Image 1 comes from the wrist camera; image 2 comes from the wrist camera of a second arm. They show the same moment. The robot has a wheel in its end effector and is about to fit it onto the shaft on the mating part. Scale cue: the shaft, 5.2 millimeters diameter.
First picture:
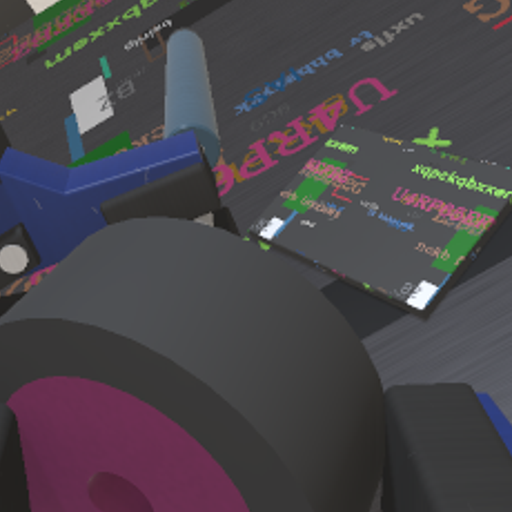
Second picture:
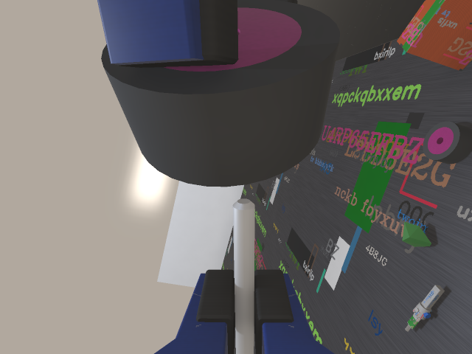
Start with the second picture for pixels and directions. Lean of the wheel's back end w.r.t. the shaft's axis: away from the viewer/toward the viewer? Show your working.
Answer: If it were straight, the wheel would be seen about 83° from end-on
It's seen about 55° from end-on
Its back end leans 83 - 55 = 28° toward the viewer, so its leading end points away from the viewer
Answer: Toward

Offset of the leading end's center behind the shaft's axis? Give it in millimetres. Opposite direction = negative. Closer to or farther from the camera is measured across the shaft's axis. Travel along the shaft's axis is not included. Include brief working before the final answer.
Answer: The second picture: leading end at (229, 121), shaft at (243, 201)
The first picture: leading end at (207, 375), shaft at (203, 312)
Let g be the gap along the axis, d the offset away from the second picture's camera, and s the offset to the right in the second picture
s ≈ -3.0 mm
In the second picture it looks 17.2 mm out along the axis: 0.92 g + 0.4 d + 0.01 s = 17.2
In the first picture it looks 0.0 mm across the axis (right is positive): 0.94 d + 0.35 s = 0.0
Solving: g = 18.2 mm, d = 1.1 mm
Answer: 1.1
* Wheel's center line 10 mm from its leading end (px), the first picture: (163, 441)
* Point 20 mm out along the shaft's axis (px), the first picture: (209, 411)
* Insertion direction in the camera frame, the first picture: [0.02, -0.28, 0.96]
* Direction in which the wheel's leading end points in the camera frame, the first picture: [0.48, -0.38, 0.79]
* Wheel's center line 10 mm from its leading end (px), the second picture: (224, 77)
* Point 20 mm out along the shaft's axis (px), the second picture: (243, 113)
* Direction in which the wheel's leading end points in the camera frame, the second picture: [0.08, 0.68, 0.73]
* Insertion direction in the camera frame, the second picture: [0.02, 0.95, 0.32]
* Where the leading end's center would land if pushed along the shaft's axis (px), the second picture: (231, 199)
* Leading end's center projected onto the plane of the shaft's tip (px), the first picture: (201, 290)

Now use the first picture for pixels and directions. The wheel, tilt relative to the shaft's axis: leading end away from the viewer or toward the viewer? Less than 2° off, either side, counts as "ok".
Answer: Toward

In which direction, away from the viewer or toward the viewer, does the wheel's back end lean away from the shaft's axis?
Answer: Away
